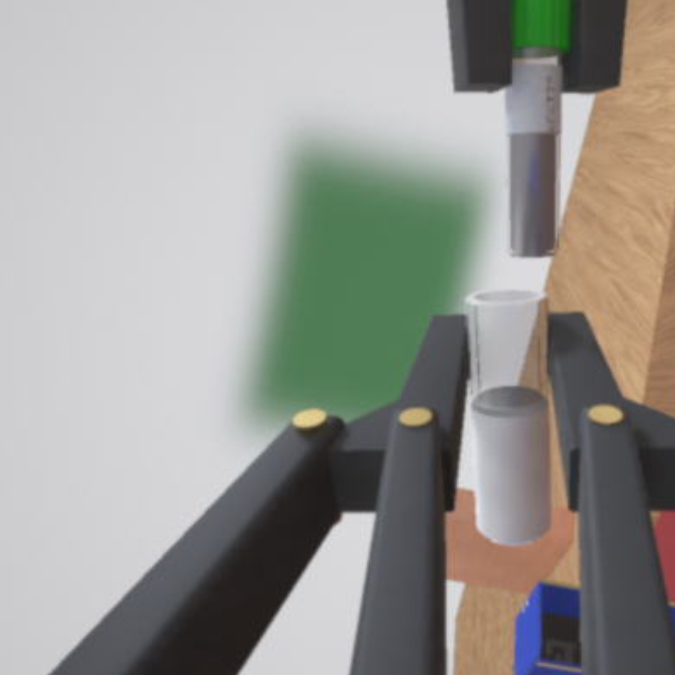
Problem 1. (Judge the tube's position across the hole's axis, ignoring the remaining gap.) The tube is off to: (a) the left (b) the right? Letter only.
b

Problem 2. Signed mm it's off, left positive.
-5.3 mm

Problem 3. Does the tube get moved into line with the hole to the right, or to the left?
left
